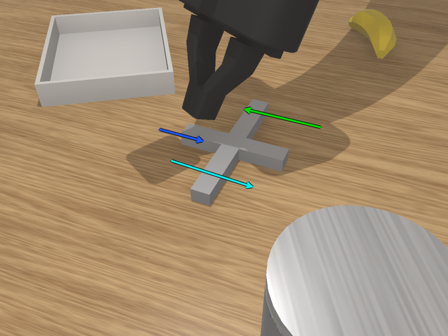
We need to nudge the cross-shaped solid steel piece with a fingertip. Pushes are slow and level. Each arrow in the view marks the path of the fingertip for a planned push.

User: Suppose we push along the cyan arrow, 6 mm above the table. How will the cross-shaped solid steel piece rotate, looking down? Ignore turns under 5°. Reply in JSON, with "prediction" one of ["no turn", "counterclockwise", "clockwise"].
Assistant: {"prediction": "counterclockwise"}
